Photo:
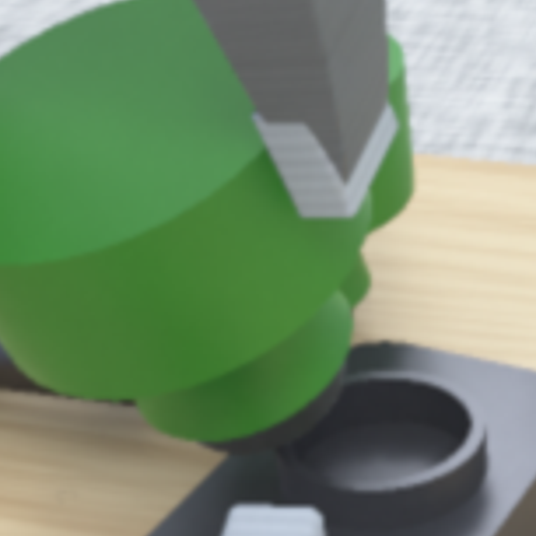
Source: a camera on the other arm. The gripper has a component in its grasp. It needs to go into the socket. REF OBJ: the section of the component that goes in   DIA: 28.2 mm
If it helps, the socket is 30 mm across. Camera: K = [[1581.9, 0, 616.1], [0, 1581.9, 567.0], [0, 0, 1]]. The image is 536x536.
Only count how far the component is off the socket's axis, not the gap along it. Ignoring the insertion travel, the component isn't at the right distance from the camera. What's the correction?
Bring it closer to the camera.

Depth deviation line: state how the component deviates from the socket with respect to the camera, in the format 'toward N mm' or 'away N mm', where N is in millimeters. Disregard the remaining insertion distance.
away 7.6 mm

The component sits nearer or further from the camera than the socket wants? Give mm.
Further, 7.6 mm.

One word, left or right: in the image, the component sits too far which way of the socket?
left

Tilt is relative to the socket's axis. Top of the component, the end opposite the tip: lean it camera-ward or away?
Away

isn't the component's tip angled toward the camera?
no

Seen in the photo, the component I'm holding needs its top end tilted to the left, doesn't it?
No

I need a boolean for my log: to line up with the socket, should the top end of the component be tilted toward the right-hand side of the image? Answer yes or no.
yes

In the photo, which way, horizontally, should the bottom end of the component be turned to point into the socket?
Left
